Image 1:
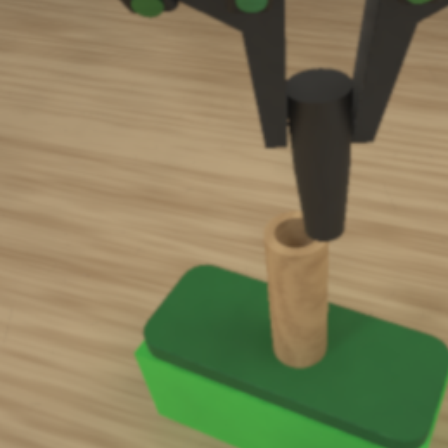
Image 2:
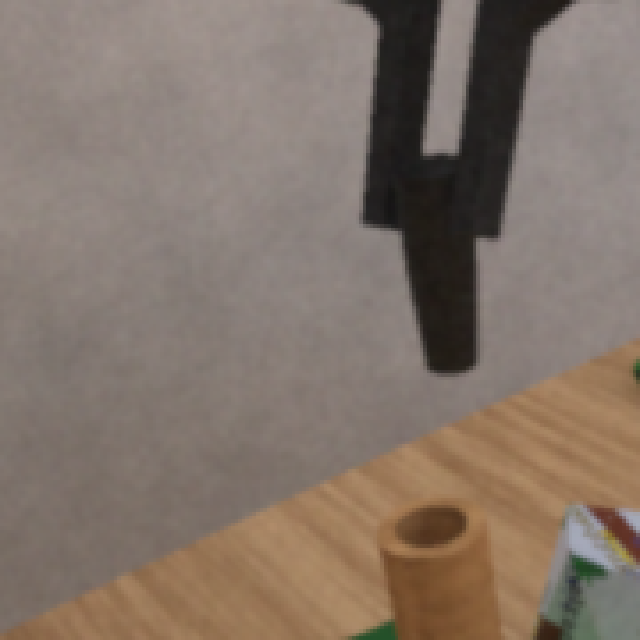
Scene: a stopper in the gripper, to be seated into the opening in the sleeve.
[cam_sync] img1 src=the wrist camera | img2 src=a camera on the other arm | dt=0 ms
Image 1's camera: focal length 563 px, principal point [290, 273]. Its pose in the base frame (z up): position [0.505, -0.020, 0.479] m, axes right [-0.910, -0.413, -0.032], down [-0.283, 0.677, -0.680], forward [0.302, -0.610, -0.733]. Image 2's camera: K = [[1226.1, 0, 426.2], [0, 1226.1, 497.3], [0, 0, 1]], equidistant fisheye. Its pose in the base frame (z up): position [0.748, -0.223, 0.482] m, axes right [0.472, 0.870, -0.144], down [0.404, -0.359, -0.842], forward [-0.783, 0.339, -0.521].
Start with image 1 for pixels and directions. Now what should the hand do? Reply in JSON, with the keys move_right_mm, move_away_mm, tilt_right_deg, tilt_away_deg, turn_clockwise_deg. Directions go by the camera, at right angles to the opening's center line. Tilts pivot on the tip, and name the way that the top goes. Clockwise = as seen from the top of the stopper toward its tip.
{"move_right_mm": -8.5, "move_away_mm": 23.3, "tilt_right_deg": 3, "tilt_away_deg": 0, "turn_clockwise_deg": 0}
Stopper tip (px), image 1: [324, 228]
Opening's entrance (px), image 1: [296, 232]
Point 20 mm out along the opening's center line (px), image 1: [294, 184]
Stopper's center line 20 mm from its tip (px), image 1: [322, 168]
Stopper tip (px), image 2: [452, 362]
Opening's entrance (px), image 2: [431, 526]
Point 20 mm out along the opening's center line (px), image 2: [416, 437]
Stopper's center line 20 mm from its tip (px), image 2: [442, 272]
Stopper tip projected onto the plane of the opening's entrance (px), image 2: [466, 461]
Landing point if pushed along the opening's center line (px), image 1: [323, 285]
